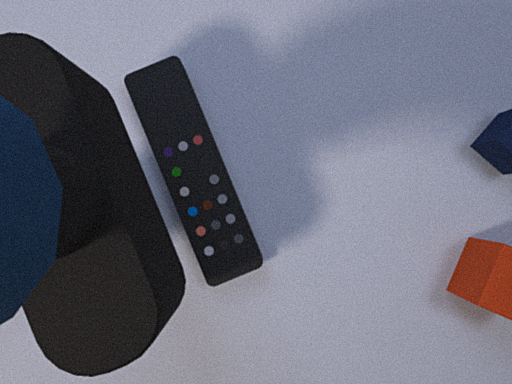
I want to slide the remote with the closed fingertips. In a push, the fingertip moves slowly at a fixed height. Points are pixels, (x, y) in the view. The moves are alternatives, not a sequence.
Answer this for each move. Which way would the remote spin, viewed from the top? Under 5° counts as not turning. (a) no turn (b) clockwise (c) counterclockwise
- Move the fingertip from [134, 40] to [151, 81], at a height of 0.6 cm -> a
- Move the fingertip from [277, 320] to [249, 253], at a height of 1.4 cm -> a
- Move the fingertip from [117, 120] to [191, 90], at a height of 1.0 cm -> b
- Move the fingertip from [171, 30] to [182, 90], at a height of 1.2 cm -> a
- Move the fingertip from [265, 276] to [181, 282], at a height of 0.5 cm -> b
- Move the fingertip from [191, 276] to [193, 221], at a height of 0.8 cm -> c
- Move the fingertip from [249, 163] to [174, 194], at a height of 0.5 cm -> b
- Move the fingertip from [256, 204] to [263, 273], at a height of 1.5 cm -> a
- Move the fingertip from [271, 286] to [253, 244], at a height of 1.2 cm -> a
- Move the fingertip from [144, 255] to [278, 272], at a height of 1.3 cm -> c
